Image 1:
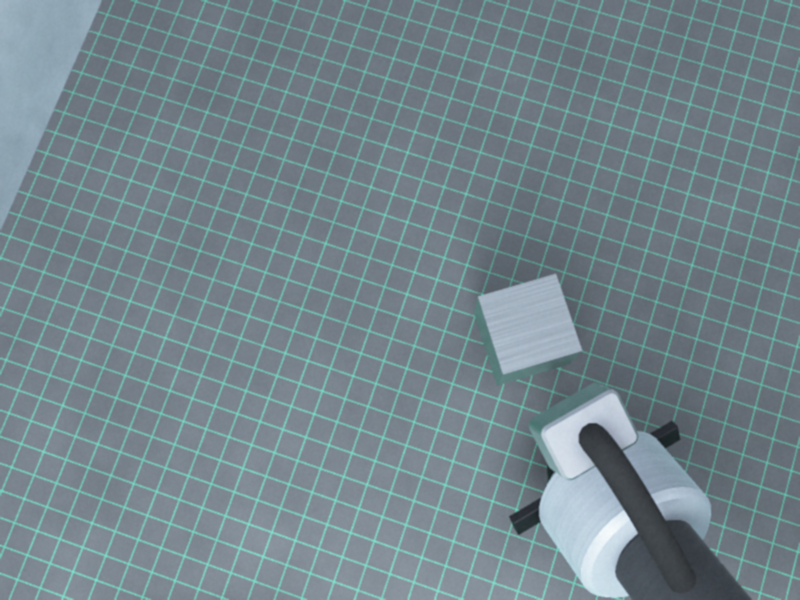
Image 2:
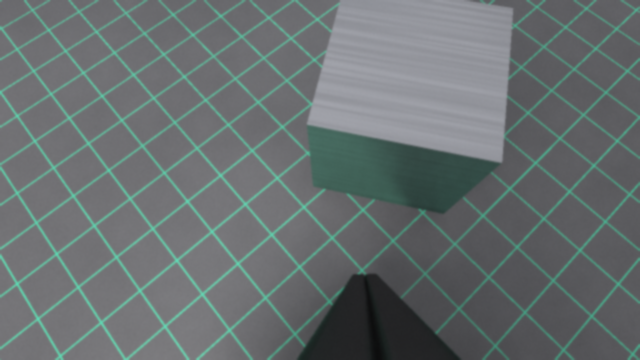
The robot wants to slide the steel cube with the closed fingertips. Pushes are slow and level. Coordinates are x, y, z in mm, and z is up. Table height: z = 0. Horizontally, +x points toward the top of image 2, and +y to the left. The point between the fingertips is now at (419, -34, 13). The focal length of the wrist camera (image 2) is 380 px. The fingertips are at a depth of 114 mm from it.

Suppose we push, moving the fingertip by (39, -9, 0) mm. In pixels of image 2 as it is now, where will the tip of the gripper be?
(385, 161)

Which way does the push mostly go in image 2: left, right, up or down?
up

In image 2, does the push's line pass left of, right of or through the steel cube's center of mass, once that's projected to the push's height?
Through it

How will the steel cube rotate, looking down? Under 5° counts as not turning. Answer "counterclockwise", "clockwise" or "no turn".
no turn
